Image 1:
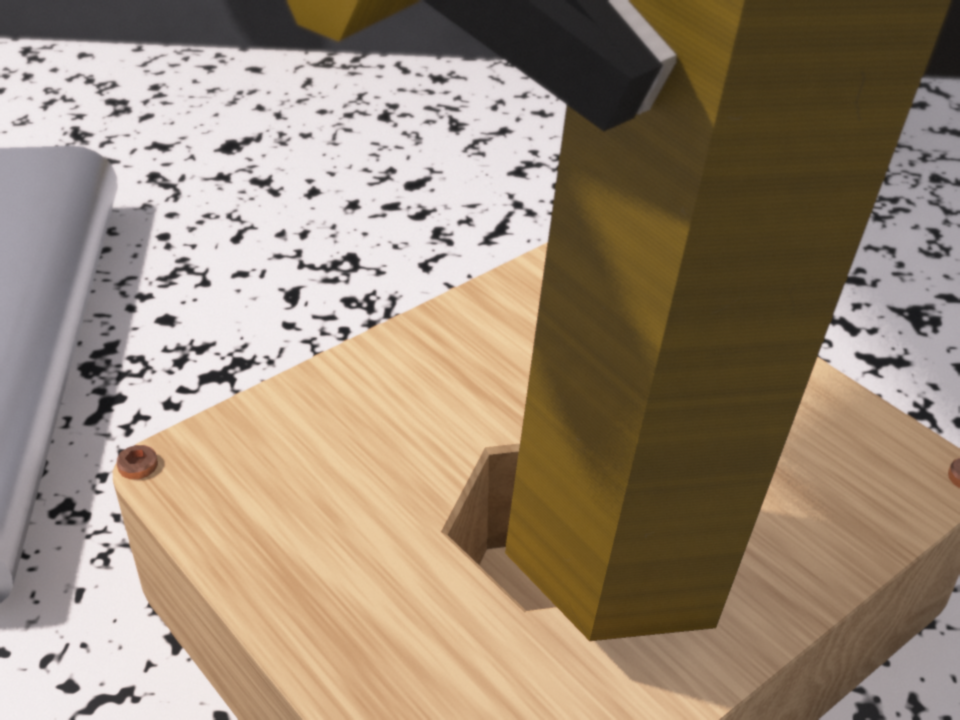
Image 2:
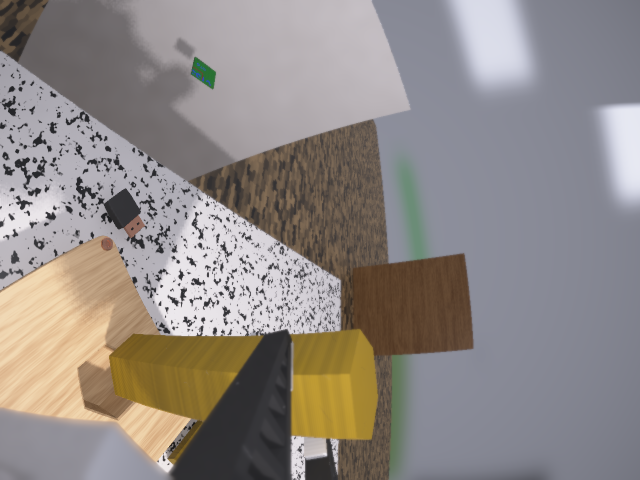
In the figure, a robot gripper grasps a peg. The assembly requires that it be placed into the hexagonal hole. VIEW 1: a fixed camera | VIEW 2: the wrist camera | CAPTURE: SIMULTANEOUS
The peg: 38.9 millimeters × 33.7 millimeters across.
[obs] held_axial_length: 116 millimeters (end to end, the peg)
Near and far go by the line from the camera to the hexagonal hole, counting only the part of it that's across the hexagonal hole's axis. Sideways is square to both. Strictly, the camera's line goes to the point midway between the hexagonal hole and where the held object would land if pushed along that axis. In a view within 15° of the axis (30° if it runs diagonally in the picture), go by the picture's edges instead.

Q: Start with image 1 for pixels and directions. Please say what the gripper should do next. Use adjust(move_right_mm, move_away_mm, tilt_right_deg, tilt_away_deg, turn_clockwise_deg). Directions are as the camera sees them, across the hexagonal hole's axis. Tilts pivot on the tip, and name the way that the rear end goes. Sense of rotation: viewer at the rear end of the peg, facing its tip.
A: adjust(-10.2, 10.9, -4, 4, 0)

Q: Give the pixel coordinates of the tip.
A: (626, 542)

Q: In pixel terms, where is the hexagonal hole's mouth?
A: (565, 517)

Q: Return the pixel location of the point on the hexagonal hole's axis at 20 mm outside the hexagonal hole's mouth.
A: (572, 432)

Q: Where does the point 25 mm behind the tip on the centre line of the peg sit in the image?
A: (652, 438)

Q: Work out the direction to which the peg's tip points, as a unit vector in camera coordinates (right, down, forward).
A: [-0.07, 0.70, 0.71]

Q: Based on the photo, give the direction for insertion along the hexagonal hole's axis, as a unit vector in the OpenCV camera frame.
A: [-0.01, 0.75, 0.66]

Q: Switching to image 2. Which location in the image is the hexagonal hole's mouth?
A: (111, 383)

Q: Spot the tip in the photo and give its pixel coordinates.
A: (138, 370)

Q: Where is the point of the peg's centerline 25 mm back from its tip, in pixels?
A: (167, 375)

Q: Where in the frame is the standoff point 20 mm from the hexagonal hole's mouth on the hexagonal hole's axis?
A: (128, 391)

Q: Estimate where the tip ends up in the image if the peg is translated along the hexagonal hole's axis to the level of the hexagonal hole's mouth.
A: (130, 367)

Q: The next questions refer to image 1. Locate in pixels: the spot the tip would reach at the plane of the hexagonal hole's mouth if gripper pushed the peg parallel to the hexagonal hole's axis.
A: (621, 575)
